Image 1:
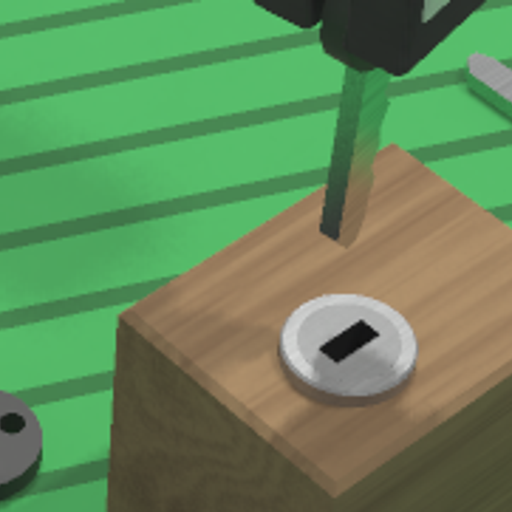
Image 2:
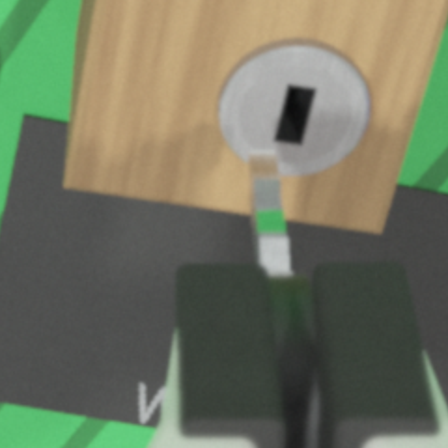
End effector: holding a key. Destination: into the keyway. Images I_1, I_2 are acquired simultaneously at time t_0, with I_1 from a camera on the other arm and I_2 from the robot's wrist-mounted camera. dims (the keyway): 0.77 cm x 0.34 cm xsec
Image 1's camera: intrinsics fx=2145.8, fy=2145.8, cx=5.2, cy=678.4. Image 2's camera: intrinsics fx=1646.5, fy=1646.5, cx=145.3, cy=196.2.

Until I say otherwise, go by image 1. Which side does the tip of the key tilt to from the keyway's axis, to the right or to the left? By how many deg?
0.0°
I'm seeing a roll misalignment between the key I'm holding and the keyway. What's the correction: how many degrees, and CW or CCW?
10.4° CW
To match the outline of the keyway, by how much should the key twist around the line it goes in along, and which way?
Clockwise, 10.4°.
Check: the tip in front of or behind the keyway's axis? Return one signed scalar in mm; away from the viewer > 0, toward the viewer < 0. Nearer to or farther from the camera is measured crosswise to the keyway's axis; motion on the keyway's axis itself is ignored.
4.1
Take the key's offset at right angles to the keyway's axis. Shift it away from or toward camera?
Toward
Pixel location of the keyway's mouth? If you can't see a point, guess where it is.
[349, 341]
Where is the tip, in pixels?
[342, 239]
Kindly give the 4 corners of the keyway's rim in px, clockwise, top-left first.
[317, 348], [361, 319], [380, 334], [336, 364]
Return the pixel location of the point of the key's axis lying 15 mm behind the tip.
[358, 143]
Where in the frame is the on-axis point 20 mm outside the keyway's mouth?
[371, 223]
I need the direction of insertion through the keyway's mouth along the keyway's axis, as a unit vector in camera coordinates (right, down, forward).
[0.00, 0.56, 0.83]
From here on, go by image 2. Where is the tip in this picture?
[261, 158]
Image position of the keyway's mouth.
[294, 115]
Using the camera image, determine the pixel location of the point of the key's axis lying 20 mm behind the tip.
[273, 267]
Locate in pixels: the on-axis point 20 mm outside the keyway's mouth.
[309, 212]
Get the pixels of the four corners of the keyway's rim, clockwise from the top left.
[287, 83], [317, 88], [302, 145], [273, 141]
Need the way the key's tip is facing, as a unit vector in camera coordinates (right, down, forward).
[0.00, -0.55, 0.84]
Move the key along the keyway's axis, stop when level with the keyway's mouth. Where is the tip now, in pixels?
[254, 98]
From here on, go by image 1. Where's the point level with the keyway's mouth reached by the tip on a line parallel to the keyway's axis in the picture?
[329, 314]
